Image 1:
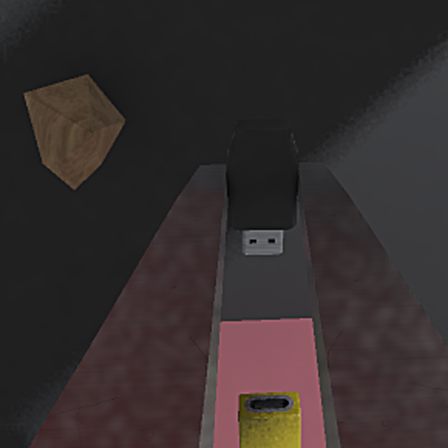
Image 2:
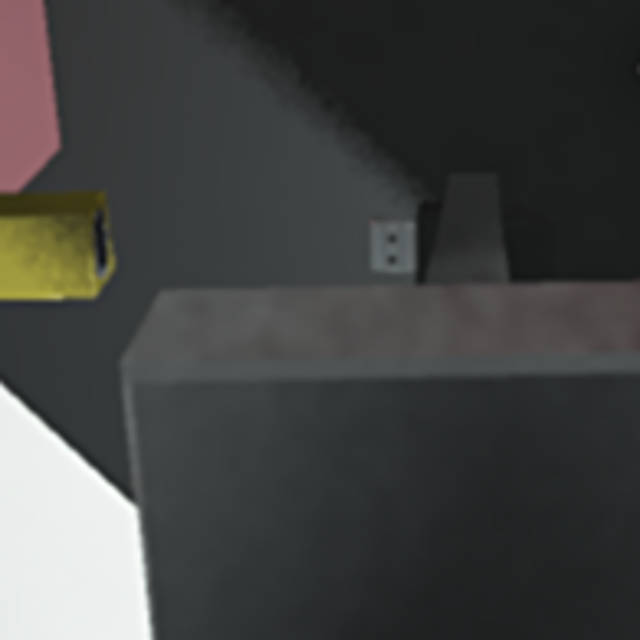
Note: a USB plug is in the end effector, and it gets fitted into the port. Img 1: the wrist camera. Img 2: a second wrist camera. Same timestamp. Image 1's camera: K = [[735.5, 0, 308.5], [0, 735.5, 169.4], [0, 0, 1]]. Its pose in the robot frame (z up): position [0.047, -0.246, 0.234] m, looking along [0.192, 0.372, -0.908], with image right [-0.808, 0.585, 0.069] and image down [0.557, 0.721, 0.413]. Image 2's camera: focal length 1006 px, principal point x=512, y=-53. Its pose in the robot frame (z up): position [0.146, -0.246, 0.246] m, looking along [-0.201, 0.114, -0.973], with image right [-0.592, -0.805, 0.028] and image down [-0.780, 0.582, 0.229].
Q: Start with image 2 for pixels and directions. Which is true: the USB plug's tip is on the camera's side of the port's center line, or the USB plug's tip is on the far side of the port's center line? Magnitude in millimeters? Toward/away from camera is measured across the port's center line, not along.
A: Camera's side, 2.9 mm
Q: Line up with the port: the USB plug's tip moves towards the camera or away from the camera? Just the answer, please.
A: Away
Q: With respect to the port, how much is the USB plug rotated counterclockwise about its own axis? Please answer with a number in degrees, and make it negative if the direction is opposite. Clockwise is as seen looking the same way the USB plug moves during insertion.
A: 0.0
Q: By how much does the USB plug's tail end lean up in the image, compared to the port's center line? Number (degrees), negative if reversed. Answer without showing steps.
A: -3.0
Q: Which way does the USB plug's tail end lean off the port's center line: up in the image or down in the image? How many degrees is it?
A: Down, 3.0°
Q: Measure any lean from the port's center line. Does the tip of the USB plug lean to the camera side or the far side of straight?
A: It leans to the far side, by 2.0°.
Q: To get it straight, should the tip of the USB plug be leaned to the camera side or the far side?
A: Lean it 2.0° to the camera side.
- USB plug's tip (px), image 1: x=262, y=251
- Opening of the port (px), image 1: x=269, y=403
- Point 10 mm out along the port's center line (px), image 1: x=268, y=368
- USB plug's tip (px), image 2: x=371, y=244
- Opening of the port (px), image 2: x=101, y=243
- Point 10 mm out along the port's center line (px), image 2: x=166, y=241
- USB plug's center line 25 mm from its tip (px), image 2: x=535, y=250
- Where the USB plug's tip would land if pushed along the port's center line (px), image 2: x=93, y=249
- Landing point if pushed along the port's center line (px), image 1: x=266, y=413
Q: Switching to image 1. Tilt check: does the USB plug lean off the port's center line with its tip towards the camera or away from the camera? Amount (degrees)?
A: Away, 3.2°
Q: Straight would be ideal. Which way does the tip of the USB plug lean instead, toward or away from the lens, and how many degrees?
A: Away from the lens, 3.2°
